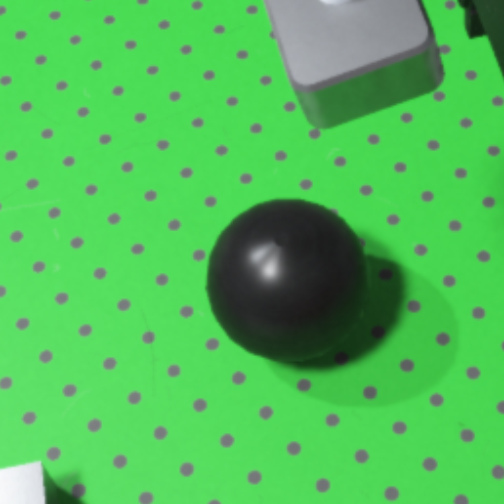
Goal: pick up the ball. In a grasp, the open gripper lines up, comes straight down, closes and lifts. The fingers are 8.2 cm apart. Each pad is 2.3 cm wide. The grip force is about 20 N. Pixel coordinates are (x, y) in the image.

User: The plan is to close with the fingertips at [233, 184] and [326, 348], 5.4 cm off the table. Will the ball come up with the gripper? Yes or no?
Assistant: No
